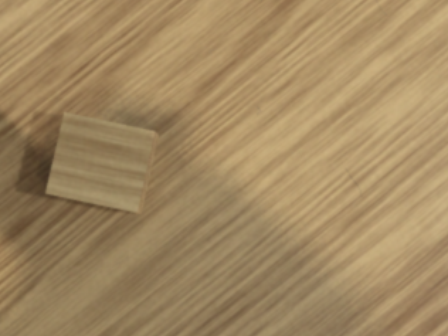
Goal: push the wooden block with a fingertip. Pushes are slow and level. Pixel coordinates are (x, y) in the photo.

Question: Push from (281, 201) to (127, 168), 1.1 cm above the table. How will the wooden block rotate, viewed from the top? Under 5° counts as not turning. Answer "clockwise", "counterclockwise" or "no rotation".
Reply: no rotation
